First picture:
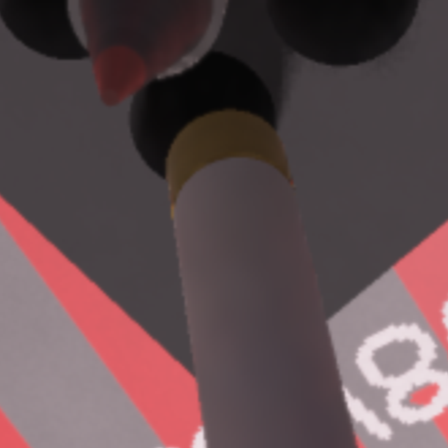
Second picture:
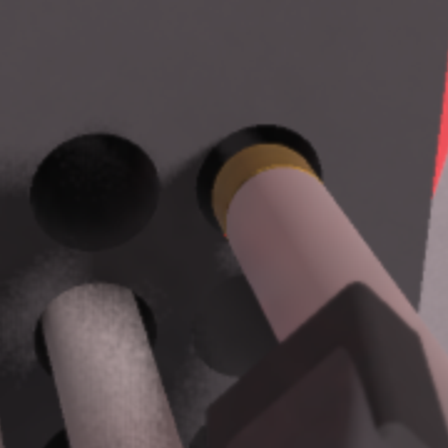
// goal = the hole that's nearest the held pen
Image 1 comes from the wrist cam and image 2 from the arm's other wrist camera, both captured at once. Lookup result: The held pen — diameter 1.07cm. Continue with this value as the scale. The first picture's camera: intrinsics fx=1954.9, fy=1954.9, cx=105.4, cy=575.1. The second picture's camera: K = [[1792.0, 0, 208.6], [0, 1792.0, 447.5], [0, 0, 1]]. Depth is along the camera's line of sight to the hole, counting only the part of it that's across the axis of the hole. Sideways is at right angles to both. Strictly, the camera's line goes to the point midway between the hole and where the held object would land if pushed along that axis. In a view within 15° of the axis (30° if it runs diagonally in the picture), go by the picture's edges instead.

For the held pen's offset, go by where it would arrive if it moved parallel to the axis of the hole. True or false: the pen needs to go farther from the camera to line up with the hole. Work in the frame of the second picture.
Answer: True
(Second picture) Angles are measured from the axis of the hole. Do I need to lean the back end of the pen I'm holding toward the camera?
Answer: No.
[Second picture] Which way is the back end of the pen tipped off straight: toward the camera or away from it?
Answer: The back end is tipped toward the camera.
